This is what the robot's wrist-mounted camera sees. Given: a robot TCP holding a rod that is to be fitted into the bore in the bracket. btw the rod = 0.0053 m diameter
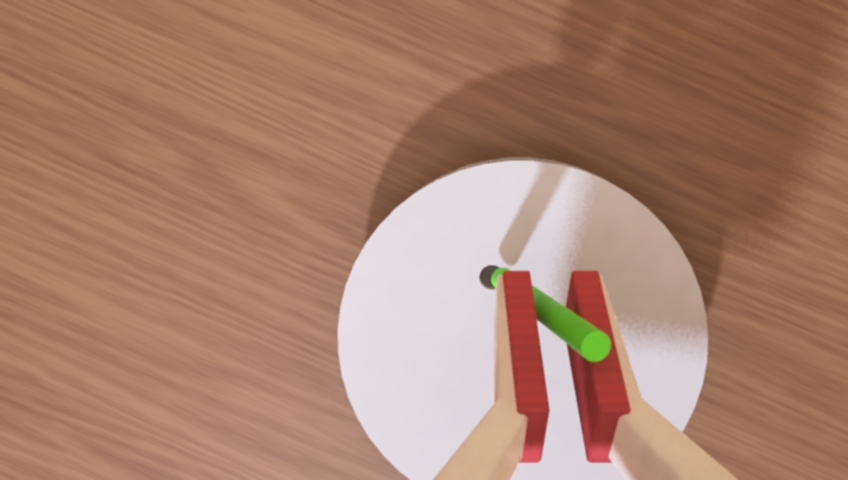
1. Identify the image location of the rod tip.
[502, 278]

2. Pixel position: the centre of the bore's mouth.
[491, 277]

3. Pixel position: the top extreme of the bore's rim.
[492, 264]

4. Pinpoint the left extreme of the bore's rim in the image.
[479, 277]

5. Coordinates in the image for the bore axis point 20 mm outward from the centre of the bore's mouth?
[490, 295]

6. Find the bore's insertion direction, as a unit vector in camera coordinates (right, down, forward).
[0.10, -0.15, 0.98]

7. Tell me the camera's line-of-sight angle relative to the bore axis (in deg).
11

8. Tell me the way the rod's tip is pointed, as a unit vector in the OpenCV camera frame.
[-0.21, -0.17, 0.96]

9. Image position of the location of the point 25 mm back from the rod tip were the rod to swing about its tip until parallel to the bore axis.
[502, 302]

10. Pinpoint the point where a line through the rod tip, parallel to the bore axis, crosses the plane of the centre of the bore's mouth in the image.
[502, 275]

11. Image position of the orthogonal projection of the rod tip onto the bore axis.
[491, 280]

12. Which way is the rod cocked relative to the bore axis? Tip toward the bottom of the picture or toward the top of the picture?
Up

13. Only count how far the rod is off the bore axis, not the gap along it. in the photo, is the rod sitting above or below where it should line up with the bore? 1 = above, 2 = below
1

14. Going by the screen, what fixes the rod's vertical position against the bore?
Bring it lower

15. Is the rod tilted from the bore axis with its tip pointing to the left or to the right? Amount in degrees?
17° left

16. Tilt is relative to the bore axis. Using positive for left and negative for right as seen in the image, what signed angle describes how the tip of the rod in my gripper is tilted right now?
17°
